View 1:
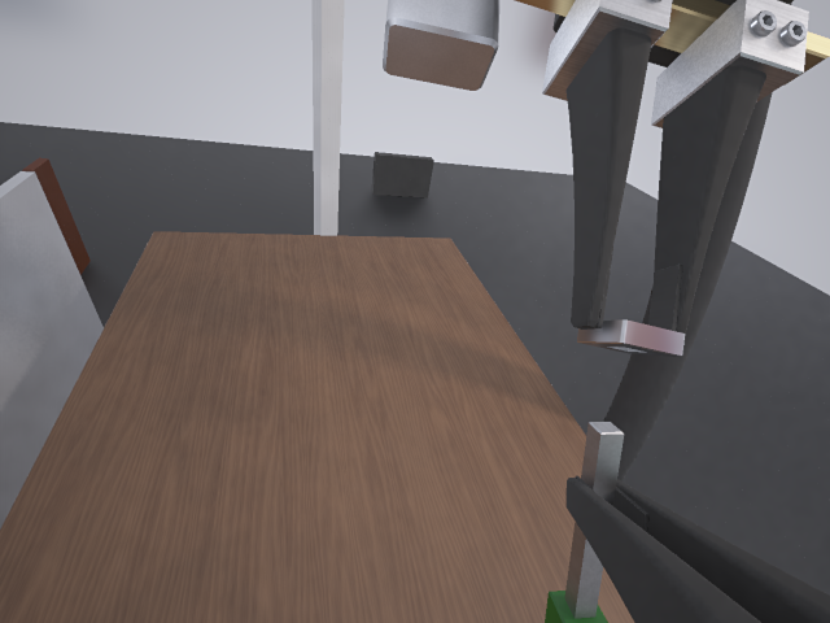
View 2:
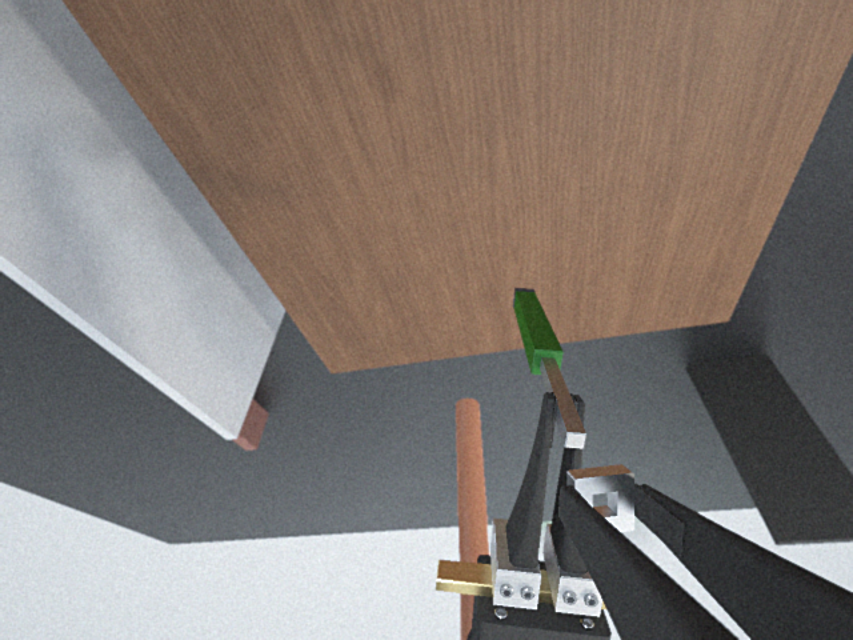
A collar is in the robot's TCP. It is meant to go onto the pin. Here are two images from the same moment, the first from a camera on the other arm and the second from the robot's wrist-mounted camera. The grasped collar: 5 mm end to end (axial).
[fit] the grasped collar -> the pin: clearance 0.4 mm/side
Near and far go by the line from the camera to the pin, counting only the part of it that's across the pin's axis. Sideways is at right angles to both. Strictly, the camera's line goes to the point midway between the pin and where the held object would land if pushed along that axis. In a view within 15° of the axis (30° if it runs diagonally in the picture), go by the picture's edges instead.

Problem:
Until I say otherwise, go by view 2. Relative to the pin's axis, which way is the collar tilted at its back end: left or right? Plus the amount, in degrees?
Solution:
right, 16°
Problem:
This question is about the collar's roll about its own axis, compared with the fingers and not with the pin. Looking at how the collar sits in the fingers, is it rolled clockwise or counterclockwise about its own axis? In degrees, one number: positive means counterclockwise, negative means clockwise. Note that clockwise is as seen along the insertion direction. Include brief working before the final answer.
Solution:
Across its leading end, its midline runs from [567, 498] to [623, 491]
Square in the fingers, that would run from [567, 495] to [623, 494]
So it's rolled about 6° counterclockwise
So: +6
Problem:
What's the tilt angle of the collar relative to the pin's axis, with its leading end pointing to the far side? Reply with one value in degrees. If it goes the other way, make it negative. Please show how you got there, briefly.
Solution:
Leading end at [595, 494]
10 mm back along its center line: [614, 515]
If it were straight, that would be at [606, 523]
The difference has a component of 4.9 px to the near side
At about 2.94 px/mm, that's 4.9 / 2.94 = 1.7 mm
Its back end leans asin(1.7 / 10) = 10° that way, so its leading end points to the far side
So: +10
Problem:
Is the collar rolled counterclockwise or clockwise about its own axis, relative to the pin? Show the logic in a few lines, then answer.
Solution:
Across its leading end, its midline runs from [567, 498] to [623, 491]
Matched to the pin, that would run from [567, 495] to [623, 494]
So it's rolled about 6° counterclockwise
So: counterclockwise
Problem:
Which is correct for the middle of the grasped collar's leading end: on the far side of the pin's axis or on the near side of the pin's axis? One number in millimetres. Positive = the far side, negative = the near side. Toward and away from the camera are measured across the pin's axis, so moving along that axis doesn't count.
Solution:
+2.1
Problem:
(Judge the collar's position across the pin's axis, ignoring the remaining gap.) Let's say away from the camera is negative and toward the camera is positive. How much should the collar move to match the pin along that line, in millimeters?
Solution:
+2.1 mm
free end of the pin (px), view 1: [606, 426]
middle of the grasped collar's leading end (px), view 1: [625, 349]
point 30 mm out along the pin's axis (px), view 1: [622, 313]
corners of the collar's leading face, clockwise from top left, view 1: [575, 342], [621, 343], [684, 357], [629, 353]
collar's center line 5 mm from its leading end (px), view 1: [628, 329]
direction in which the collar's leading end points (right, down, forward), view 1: [-0.19, 0.98, -0.09]
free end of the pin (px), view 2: [575, 441]
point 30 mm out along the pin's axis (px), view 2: [601, 513]
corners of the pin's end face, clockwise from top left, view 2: [568, 433], [585, 435], [582, 448], [566, 447]
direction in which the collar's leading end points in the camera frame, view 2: [-0.11, -0.11, 0.99]
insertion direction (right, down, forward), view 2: [0.08, -0.36, 0.93]
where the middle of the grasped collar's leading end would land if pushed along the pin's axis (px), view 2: [577, 446]
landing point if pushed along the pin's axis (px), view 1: [613, 430]
